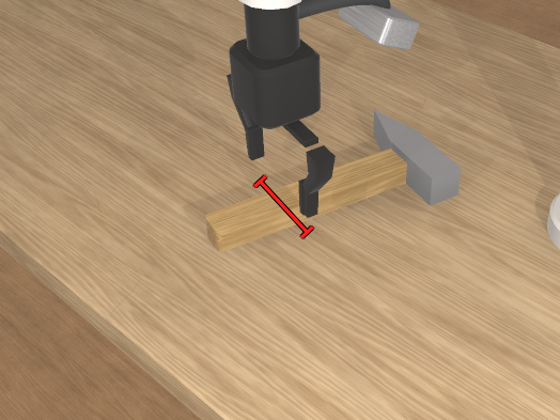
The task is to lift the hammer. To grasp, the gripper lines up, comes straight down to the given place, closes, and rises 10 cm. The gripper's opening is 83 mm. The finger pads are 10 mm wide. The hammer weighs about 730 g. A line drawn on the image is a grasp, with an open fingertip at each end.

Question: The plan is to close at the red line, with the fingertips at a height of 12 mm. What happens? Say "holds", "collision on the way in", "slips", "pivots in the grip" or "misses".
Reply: pivots in the grip
